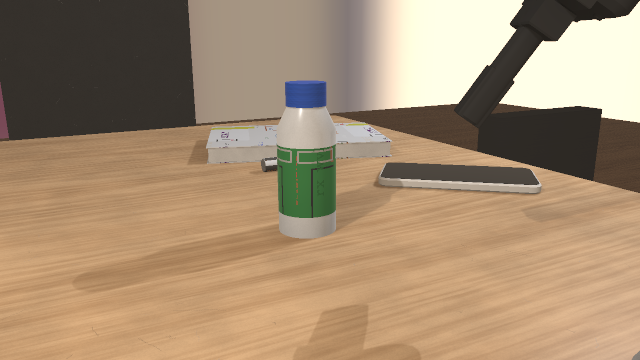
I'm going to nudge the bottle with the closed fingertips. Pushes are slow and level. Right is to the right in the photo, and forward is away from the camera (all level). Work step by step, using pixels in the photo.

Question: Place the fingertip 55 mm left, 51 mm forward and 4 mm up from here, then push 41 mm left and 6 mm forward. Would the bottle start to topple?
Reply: Center of mass: (306, 166)
Path: (365, 102) to (304, 102)
The push is 91 mm up, and the edge of the base is 21 mm past the center of mass.
Tipping takes table friction over about 0.2, and most tables have more.
Answer: Yes
